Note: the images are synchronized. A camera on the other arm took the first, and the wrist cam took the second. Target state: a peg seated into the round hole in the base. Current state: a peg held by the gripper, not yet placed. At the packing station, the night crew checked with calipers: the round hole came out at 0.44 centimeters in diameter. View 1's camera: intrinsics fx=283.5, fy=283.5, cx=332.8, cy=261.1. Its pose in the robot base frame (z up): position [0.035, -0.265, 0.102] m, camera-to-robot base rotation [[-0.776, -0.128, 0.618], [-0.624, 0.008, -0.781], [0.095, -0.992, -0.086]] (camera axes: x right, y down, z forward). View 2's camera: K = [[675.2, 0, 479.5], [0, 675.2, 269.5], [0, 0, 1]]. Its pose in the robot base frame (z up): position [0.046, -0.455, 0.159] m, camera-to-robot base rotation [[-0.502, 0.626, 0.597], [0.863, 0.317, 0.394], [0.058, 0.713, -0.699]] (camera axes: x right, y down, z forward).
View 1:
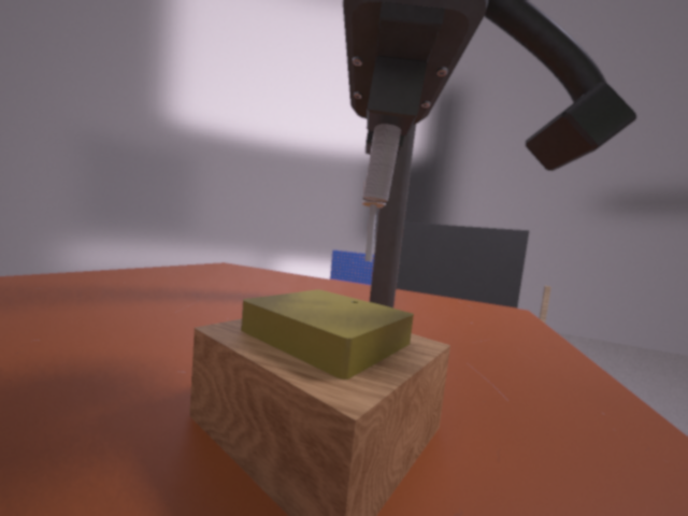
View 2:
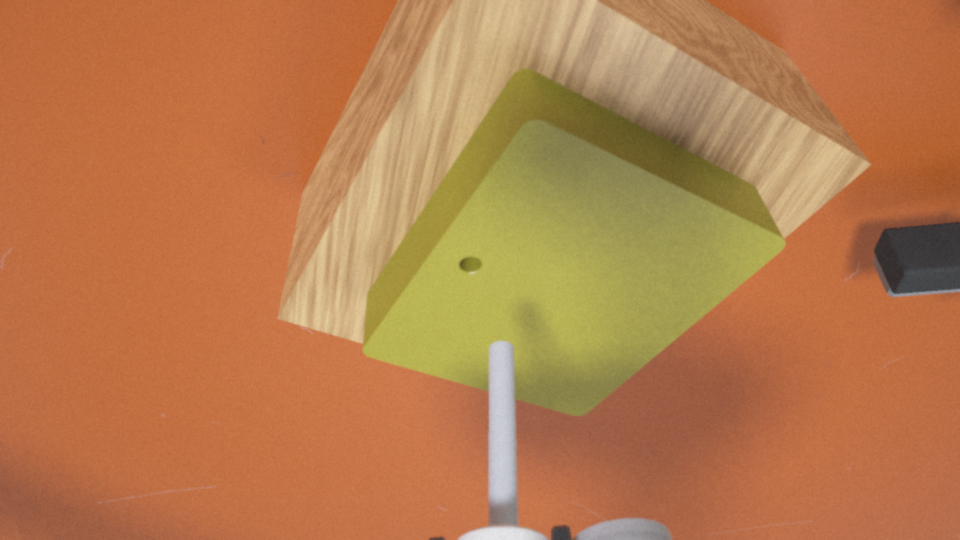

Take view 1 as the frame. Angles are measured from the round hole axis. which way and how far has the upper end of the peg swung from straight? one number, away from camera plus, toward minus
+4°
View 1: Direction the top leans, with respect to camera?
Away from the camera.
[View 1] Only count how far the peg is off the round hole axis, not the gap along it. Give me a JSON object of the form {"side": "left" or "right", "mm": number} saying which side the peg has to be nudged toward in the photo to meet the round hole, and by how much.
{"side": "left", "mm": 5.5}
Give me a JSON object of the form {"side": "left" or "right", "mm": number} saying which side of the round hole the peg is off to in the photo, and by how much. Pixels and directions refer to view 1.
{"side": "right", "mm": 5.5}
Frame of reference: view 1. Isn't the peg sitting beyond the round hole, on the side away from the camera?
No
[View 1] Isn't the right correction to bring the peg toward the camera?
No
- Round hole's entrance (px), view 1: (354, 302)
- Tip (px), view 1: (368, 261)
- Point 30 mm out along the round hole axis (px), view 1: (359, 251)
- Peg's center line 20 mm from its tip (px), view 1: (371, 226)
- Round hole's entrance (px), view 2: (470, 265)
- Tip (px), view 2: (501, 348)
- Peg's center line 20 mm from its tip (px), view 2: (502, 460)
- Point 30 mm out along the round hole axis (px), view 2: (479, 393)
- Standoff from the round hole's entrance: 25.3 mm
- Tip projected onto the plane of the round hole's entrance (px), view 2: (490, 243)
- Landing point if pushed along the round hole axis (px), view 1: (363, 304)
